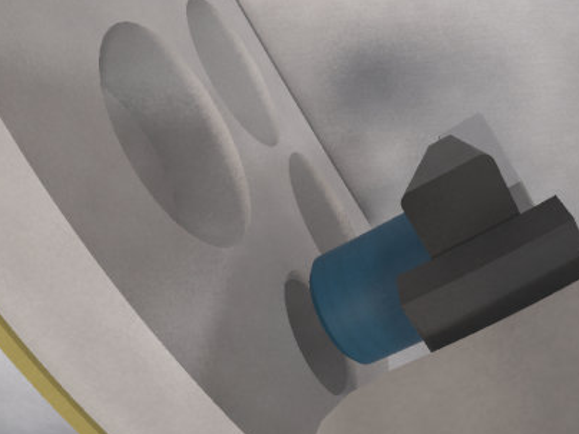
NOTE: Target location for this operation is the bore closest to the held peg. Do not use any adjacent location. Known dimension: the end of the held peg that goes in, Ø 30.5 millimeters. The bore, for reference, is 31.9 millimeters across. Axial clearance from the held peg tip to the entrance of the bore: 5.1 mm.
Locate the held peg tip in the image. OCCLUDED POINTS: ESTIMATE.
(338, 312)
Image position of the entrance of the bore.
(322, 333)
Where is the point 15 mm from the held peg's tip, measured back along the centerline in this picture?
(390, 288)
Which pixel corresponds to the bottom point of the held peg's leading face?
(361, 359)
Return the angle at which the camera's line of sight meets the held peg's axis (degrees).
68.7 degrees
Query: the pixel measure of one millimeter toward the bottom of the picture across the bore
3.9
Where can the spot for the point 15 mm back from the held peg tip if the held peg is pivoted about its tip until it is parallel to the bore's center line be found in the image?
(392, 289)
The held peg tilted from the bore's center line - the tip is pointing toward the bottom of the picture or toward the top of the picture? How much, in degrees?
down, 1.2 degrees
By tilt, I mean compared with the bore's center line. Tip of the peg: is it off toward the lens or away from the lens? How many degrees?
Away from the lens, 3.5°
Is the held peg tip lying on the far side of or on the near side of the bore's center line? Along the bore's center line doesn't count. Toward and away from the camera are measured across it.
far side
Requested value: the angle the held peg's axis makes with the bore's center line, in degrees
3.7 degrees
